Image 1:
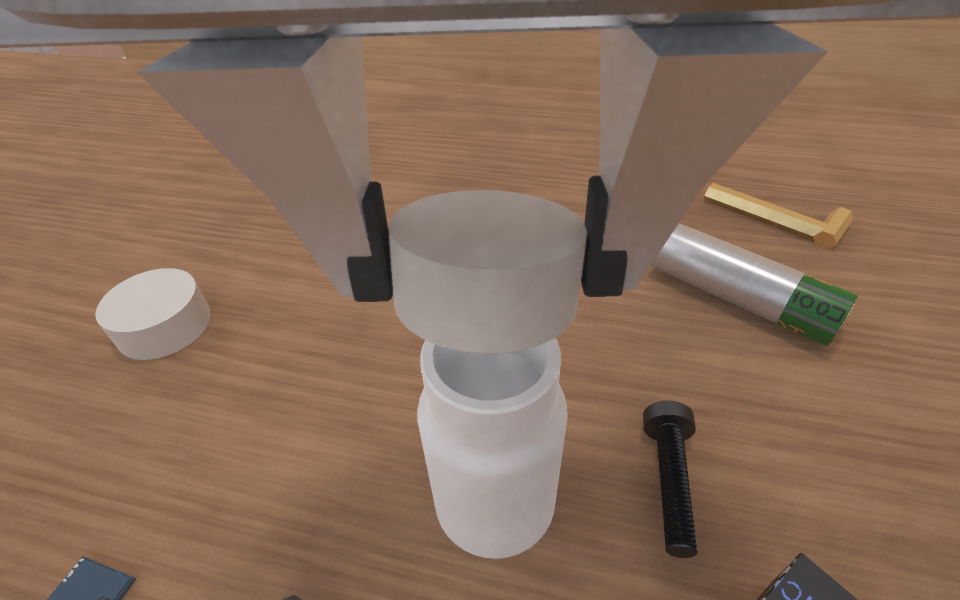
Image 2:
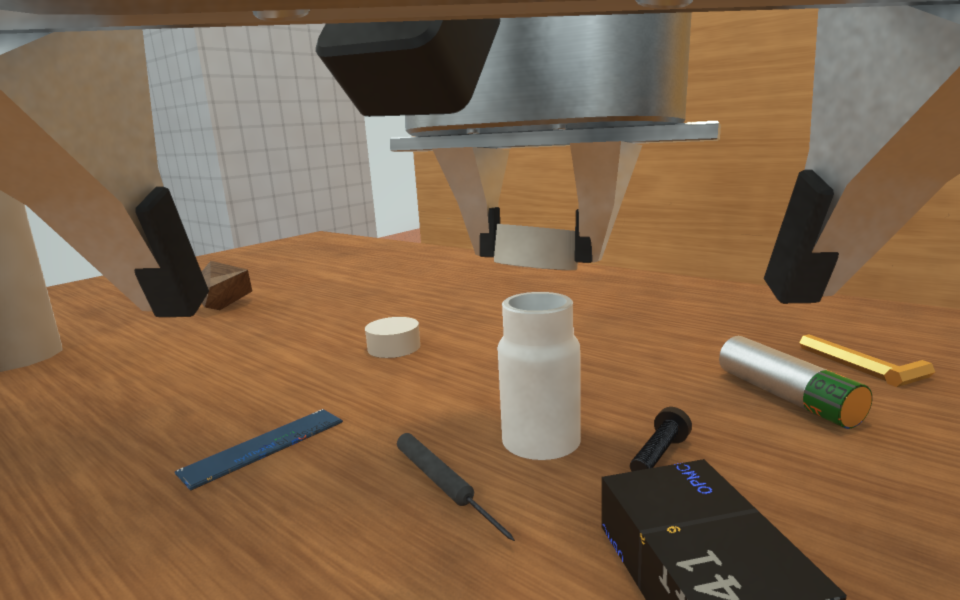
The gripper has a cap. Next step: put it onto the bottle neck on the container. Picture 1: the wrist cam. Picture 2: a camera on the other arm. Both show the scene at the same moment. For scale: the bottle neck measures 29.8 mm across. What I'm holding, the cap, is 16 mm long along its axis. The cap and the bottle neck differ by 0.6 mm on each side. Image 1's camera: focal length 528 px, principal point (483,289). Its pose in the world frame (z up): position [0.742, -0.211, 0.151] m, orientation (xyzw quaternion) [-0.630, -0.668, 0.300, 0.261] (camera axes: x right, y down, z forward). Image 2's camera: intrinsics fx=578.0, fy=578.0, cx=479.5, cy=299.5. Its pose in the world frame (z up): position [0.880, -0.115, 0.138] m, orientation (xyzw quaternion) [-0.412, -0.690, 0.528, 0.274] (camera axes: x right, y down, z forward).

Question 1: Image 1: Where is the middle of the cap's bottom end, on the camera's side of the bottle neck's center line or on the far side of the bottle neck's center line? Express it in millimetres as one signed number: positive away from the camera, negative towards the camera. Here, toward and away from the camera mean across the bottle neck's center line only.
0.2
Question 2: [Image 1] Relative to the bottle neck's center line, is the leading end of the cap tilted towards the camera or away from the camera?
towards
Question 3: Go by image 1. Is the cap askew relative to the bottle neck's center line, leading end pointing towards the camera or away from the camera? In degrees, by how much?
towards, 13°
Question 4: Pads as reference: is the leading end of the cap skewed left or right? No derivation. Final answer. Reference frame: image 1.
left
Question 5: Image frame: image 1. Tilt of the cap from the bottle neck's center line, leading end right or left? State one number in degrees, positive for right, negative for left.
-3
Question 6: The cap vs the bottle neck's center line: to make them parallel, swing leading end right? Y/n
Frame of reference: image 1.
yes
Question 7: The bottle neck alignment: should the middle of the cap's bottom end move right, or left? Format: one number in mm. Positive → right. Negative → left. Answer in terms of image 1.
0.6
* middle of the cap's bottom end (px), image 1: (485,299)
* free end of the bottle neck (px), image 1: (490,352)
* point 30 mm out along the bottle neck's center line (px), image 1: (486,239)
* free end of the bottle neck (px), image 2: (537,301)
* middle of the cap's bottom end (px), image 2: (535,265)
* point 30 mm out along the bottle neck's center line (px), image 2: (535,231)
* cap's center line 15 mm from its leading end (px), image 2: (538,229)
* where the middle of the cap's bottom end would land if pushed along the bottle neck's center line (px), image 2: (536,301)
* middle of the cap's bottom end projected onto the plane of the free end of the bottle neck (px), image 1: (487,351)
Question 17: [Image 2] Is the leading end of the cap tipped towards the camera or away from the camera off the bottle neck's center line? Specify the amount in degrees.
towards, 11°
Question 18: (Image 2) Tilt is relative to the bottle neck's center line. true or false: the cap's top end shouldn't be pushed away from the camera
true
